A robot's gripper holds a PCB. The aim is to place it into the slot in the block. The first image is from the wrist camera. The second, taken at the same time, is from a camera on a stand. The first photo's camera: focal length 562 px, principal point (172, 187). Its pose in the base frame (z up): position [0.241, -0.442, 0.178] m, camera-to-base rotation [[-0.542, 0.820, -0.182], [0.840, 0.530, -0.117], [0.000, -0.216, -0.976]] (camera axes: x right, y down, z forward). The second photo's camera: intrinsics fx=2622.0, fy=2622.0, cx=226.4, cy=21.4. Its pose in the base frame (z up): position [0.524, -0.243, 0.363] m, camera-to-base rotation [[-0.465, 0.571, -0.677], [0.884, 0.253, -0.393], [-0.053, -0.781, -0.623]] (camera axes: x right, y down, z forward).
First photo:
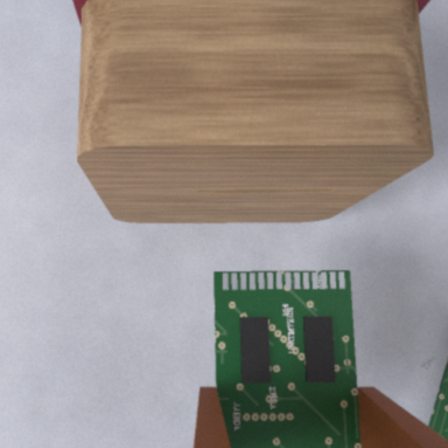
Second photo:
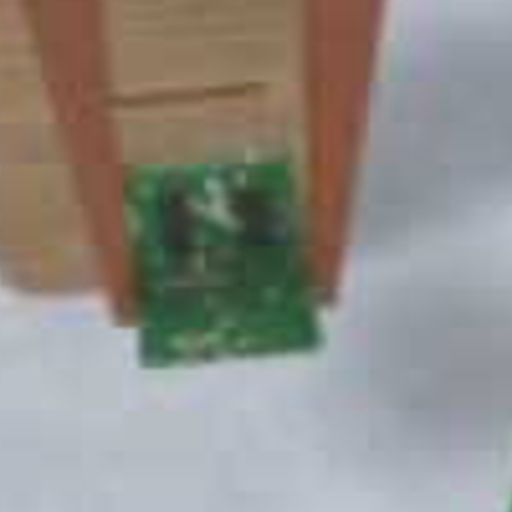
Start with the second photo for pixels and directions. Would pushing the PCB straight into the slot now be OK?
Not yet. Swing the PCB's back end 3 degrees towards the camera, pivoting on its leading end. Move the PCB 2.6 mm left and 1.0 mm away from the camera. Then guide it straight in.
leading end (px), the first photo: (281, 270)
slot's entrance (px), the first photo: (266, 191)
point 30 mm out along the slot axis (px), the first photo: (271, 323)
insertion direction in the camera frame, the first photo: [0.00, -0.98, 0.22]
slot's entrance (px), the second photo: (183, 97)
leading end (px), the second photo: (204, 157)
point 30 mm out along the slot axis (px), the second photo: (196, 206)
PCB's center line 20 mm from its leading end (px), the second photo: (215, 236)
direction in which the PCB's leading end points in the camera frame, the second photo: [-0.10, -0.65, 0.75]
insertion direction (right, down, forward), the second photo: [-0.09, -0.62, 0.78]
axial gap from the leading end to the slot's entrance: 18.5 mm
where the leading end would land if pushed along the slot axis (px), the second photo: (196, 91)
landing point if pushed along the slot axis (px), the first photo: (277, 190)
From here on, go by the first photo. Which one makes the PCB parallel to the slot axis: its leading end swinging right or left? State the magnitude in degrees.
0 degrees
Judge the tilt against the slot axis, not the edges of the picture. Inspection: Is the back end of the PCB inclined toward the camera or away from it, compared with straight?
The back end is inclined 3° away from the camera.
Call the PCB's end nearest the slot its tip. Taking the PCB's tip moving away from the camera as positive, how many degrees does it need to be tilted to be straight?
3°
